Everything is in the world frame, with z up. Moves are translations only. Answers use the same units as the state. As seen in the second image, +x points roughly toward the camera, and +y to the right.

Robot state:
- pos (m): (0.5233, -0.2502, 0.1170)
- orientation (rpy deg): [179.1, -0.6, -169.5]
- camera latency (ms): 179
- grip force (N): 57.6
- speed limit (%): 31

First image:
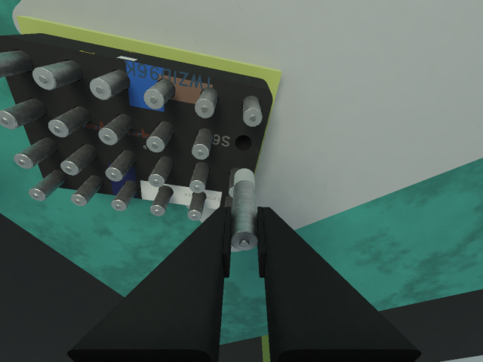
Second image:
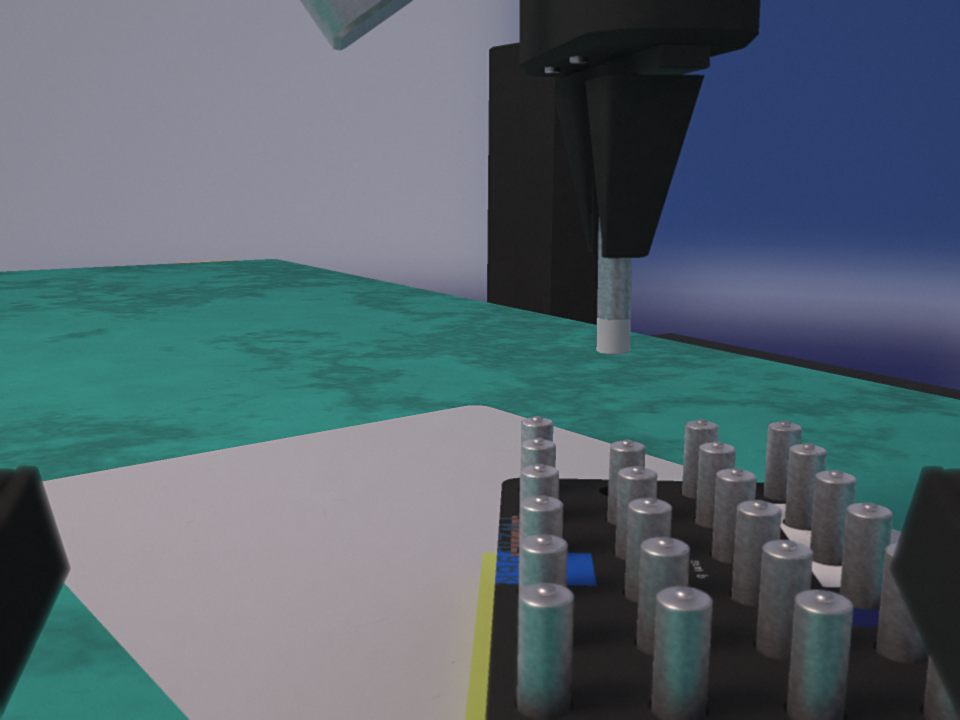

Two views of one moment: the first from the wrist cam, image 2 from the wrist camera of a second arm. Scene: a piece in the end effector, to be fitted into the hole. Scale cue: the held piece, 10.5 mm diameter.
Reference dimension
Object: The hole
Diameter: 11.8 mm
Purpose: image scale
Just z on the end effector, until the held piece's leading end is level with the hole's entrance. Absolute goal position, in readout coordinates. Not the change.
(0.5233, -0.2502, 0.0703)
